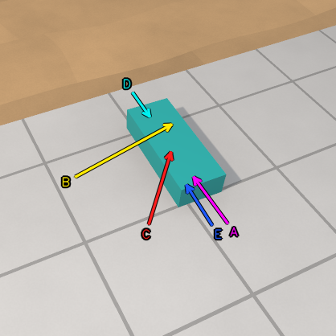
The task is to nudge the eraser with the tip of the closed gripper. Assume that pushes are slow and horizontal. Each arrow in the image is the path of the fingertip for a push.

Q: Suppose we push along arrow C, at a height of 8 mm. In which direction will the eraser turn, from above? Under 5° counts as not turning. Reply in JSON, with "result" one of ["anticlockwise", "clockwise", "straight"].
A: {"result": "anticlockwise"}
